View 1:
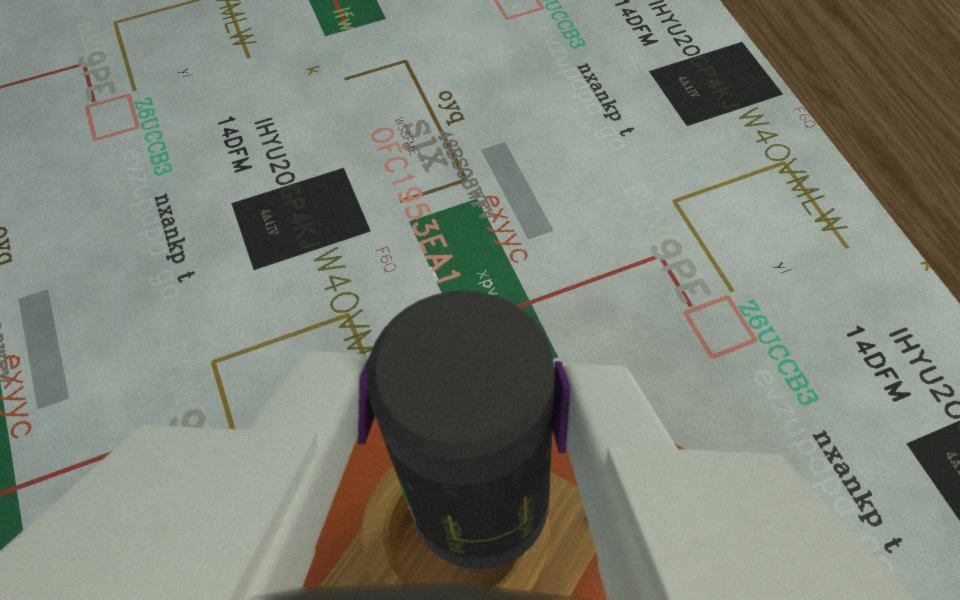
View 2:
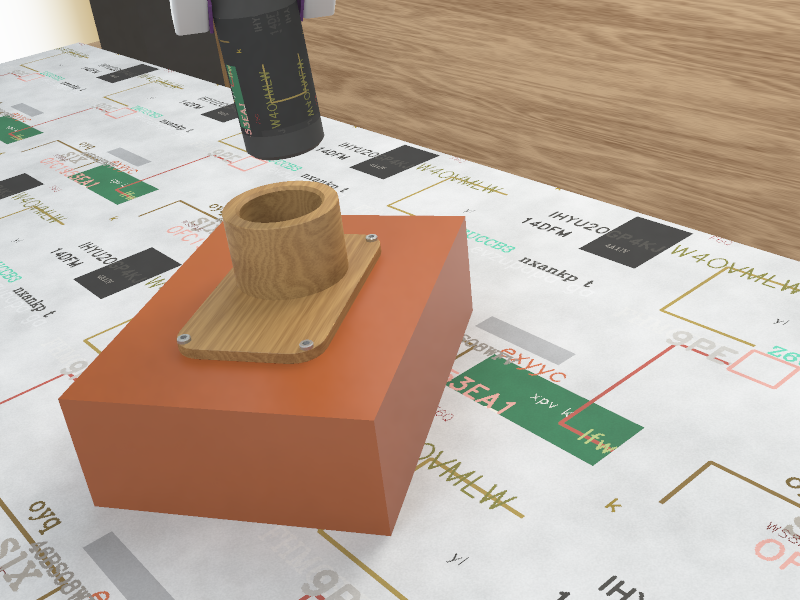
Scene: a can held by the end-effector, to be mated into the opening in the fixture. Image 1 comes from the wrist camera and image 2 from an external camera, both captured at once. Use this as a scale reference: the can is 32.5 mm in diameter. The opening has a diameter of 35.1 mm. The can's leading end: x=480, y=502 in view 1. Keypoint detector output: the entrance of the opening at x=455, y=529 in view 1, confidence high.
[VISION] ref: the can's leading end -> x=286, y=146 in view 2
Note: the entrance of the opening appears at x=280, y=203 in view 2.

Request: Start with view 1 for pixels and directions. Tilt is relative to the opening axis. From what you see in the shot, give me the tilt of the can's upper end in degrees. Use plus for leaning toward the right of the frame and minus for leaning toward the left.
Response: -2.7°
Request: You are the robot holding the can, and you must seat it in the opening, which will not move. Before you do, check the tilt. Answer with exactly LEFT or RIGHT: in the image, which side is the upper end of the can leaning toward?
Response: LEFT
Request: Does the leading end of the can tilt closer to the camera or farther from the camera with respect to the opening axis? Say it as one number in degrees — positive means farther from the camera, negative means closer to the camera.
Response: -1.3
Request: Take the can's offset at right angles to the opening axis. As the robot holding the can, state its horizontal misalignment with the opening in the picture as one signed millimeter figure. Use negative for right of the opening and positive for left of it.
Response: -6.6 mm
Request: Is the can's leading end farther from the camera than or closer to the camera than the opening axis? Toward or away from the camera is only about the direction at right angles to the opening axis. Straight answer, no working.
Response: closer
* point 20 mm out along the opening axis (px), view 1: x=453, y=505
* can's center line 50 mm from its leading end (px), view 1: x=467, y=415
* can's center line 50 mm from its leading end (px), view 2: x=258, y=24
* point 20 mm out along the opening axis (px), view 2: x=271, y=158
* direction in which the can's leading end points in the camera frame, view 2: [0.16, 0.86, 0.48]
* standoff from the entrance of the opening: 24.0 mm
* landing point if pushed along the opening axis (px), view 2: x=295, y=200
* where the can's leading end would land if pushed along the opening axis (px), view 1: x=481, y=531
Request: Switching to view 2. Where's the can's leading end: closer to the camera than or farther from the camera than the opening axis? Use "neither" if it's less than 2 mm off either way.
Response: neither
